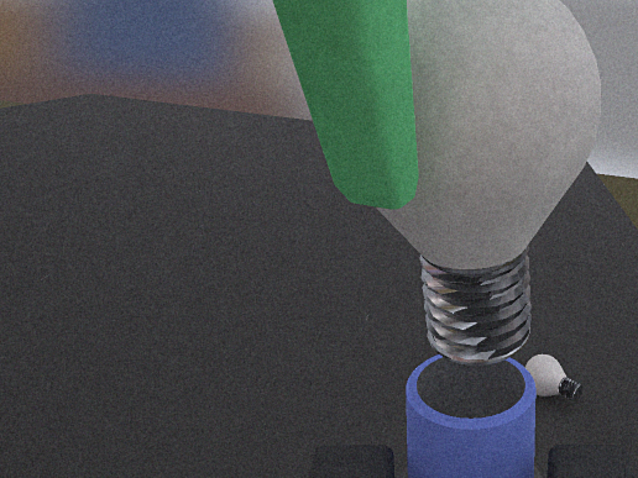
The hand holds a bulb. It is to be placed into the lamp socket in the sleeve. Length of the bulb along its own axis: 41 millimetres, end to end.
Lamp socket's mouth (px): (470, 382)
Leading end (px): (479, 332)
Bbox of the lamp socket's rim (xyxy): [416, 352, 525, 418]
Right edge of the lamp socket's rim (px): (525, 382)
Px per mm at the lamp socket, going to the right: 8.1
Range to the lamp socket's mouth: 8.2 cm
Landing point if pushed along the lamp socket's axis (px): (479, 404)

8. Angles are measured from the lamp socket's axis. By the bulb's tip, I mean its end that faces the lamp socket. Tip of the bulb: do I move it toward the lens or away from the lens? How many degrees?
Toward the lens, 8°

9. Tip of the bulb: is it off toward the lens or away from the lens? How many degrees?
Away from the lens, 8°

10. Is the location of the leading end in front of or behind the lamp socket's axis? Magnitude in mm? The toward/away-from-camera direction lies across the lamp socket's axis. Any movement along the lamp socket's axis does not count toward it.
4.2 mm in front

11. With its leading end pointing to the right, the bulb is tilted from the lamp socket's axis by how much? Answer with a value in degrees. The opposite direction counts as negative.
4

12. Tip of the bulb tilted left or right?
Right
